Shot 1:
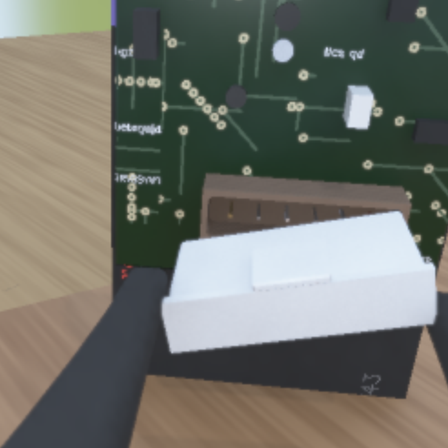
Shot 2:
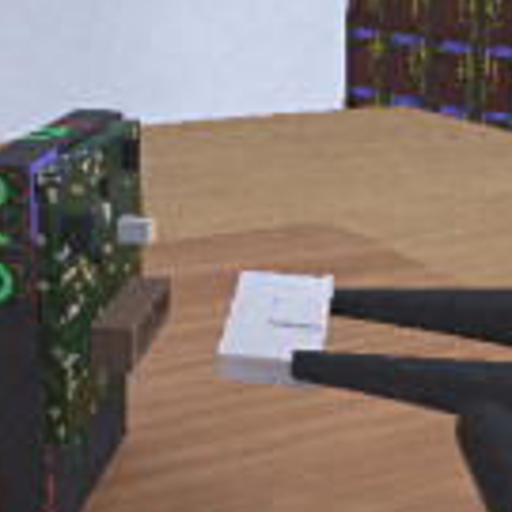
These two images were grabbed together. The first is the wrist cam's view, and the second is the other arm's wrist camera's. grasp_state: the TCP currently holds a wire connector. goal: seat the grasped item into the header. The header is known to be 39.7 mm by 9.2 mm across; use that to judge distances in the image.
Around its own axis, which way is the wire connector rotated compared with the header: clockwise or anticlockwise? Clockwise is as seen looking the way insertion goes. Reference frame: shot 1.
anticlockwise
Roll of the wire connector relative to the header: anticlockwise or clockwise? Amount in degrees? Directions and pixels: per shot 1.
anticlockwise, 14°
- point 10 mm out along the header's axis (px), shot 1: (304, 243)
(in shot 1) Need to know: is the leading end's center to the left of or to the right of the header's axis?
left
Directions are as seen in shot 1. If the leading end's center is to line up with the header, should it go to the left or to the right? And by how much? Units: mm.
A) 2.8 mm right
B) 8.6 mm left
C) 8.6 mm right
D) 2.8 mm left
A
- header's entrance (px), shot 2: (152, 322)
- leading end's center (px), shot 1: (290, 248)
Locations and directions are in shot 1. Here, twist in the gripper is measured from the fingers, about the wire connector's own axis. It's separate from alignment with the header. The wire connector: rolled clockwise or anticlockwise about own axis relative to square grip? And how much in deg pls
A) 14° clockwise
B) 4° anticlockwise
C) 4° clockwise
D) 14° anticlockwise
D
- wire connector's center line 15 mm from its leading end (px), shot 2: (287, 327)
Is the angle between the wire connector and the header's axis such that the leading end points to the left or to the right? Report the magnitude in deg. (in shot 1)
0°
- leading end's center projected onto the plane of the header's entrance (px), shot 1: (286, 206)
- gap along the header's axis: 21.4 mm
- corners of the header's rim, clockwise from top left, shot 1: (208, 195), (403, 210), (394, 251), (205, 237)
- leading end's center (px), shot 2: (230, 322)
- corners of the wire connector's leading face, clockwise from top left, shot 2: (241, 269), (241, 295), (216, 380), (216, 352)
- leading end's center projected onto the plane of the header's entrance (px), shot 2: (149, 314)
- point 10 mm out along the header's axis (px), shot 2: (189, 326)
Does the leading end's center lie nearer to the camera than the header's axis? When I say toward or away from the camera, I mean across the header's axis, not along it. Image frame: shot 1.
yes
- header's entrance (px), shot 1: (302, 224)
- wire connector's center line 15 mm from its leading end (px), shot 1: (293, 285)
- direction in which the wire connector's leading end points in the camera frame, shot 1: [0.12, -0.50, 0.86]
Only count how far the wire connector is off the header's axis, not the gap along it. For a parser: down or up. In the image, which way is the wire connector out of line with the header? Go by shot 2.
up
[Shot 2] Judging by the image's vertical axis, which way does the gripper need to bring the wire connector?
Down
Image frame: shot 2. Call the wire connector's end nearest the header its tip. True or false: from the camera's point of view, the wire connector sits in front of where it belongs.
True
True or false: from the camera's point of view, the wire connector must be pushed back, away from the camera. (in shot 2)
True
